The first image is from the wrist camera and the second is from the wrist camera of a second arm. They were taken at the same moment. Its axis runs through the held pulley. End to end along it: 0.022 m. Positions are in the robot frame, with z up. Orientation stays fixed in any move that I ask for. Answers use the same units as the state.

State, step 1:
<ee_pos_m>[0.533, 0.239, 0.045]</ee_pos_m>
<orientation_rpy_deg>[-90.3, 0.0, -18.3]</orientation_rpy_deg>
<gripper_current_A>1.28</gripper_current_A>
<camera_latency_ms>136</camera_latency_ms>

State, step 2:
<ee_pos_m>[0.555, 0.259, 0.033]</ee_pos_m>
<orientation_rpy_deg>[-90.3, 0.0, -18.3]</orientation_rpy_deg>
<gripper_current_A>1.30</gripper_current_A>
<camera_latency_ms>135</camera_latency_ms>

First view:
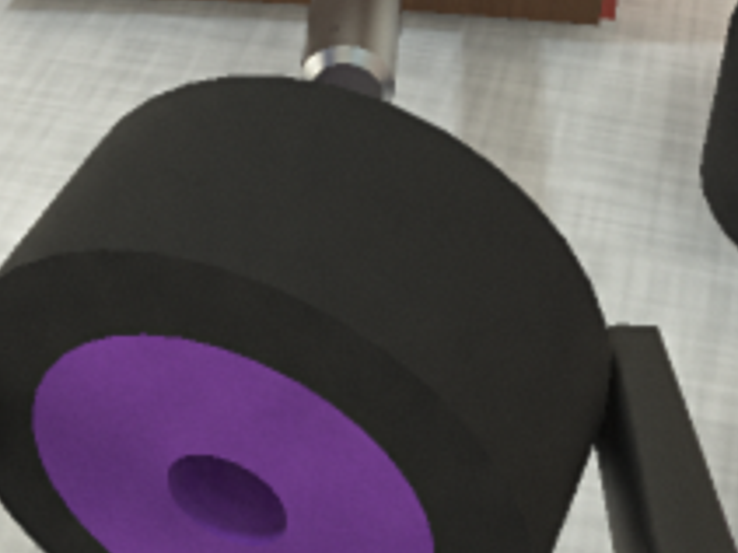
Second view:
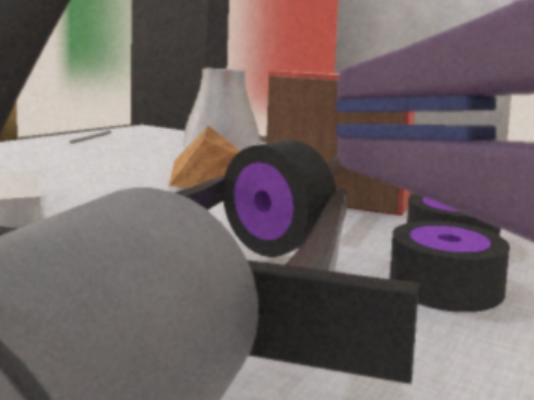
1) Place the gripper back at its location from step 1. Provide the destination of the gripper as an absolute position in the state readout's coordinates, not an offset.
[0.533, 0.239, 0.045]

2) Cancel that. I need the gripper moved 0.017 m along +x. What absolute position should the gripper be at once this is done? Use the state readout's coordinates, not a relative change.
[0.572, 0.259, 0.033]
